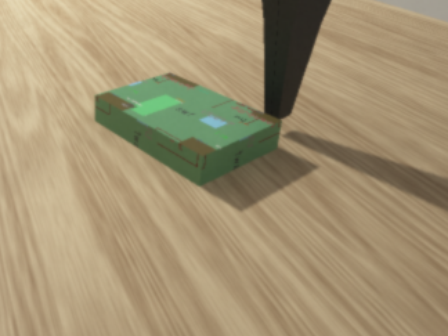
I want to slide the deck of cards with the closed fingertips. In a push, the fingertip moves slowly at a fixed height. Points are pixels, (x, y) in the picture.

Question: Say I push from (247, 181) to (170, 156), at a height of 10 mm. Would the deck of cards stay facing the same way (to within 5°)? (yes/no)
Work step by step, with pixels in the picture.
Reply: In the picture, it goes mostly left.
The center of mass is at (182, 120).
The push's line passes below the center of mass.
Pushing left, below the center of mass, turns it clockwise.
Answer: no
